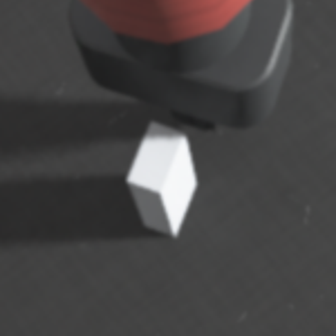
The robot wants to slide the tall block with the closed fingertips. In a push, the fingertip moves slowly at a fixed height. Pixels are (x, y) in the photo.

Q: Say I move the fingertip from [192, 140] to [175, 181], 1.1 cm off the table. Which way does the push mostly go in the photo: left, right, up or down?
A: down

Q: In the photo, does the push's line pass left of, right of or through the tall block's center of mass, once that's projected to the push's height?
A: Through it

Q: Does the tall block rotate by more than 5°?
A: No
